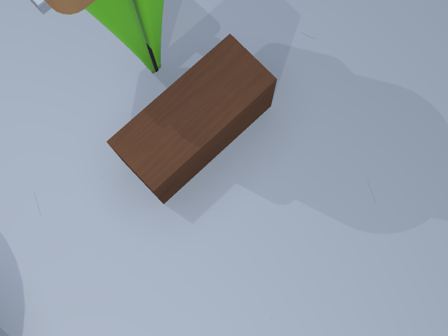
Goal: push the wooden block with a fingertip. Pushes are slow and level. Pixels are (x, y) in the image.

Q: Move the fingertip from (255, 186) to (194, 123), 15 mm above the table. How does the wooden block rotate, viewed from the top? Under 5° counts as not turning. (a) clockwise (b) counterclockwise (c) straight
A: c
